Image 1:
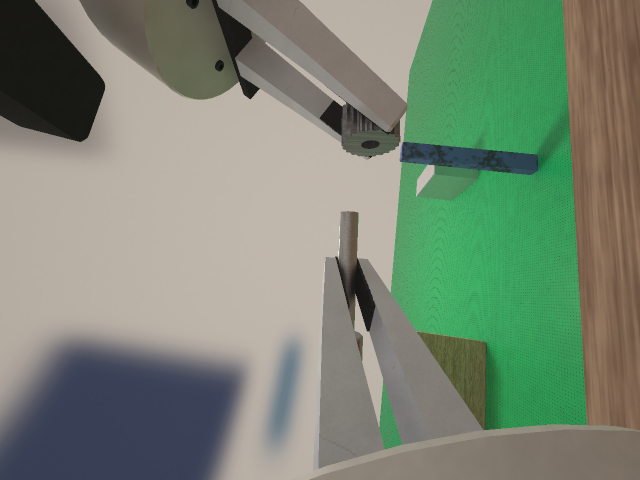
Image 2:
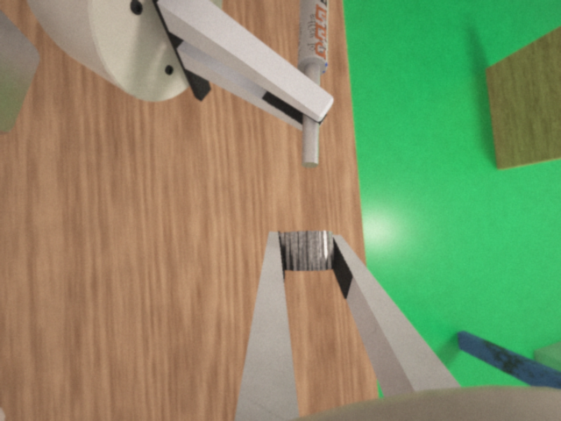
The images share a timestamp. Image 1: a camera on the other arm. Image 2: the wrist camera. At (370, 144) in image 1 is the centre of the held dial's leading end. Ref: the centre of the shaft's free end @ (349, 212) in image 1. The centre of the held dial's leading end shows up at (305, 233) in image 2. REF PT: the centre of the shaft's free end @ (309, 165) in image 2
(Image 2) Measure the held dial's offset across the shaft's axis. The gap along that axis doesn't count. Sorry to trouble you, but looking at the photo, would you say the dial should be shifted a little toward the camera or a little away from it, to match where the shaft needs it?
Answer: toward
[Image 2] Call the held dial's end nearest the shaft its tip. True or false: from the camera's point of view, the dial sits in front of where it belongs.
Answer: False
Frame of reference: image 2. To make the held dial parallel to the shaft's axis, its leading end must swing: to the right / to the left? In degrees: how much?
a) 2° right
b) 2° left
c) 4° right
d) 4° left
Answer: c
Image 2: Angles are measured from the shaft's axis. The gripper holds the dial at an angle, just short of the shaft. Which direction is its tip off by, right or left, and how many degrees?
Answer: Left, 4 degrees
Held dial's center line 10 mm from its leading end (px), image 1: (370, 123)
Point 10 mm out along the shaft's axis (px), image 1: (350, 189)
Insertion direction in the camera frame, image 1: [-0.04, 1.00, -0.07]
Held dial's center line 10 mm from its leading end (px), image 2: (306, 254)
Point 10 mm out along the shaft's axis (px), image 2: (309, 186)
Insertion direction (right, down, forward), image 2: [0.04, -0.98, 0.17]
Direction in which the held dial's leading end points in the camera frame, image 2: [-0.02, -0.98, 0.18]
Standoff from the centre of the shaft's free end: 30.5 mm
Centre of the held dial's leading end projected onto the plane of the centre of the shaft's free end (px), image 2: (307, 170)
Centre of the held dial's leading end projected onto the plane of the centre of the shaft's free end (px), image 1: (368, 214)
